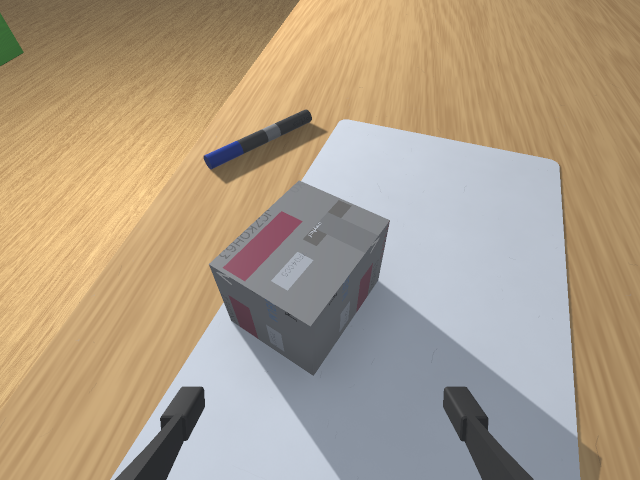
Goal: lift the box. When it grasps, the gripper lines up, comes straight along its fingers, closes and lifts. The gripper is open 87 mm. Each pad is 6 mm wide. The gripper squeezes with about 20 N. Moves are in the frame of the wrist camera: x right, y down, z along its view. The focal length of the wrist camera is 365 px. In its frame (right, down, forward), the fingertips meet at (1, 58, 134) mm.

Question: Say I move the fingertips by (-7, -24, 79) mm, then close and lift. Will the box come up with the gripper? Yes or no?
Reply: No
